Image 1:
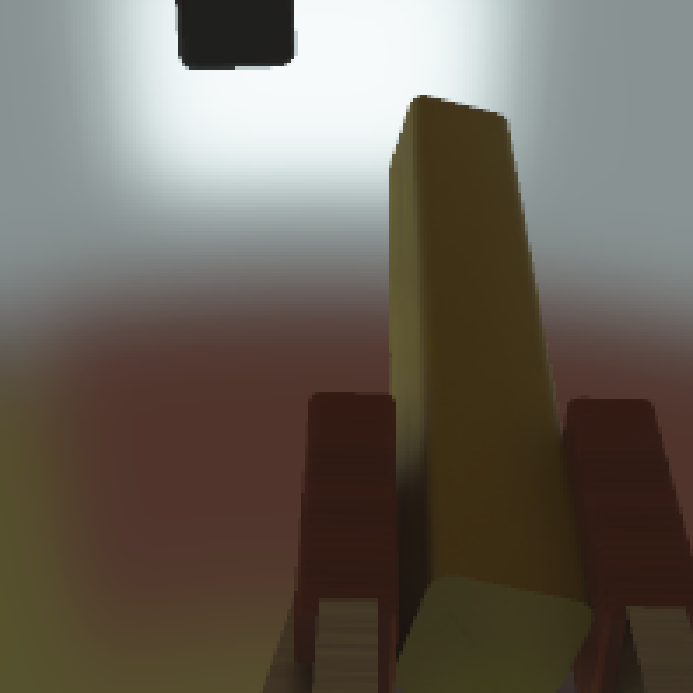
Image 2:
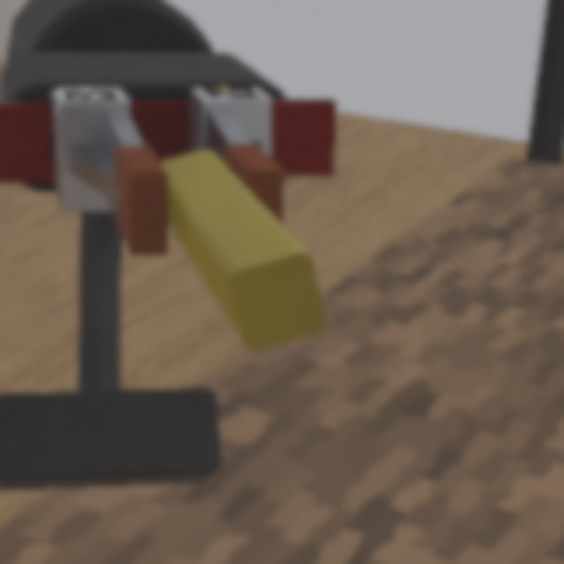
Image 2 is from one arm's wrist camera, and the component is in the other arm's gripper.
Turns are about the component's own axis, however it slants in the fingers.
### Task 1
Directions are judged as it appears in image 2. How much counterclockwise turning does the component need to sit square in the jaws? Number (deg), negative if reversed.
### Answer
-14

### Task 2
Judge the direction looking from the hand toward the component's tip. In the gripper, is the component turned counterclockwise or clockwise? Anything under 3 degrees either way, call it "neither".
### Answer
clockwise

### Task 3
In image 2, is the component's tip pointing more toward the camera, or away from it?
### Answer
toward

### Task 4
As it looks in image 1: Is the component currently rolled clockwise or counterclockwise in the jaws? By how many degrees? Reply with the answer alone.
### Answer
14 degrees clockwise

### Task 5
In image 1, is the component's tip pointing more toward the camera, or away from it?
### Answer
away

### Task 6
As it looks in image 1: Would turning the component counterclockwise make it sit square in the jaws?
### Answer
yes
